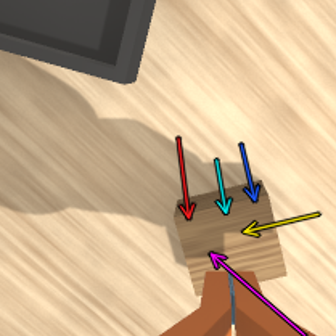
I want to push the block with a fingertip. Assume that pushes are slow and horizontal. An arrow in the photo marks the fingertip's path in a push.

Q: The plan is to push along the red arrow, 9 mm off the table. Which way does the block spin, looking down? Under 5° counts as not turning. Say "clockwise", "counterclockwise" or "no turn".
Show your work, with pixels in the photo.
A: The push goes from (178, 138) to (188, 218).
In the photo, it goes mostly down.
The center of mass is at (229, 236).
The push's line passes left of the center of mass.
Pushing down, left of the center of mass, turns it counterclockwise.
Answer: counterclockwise
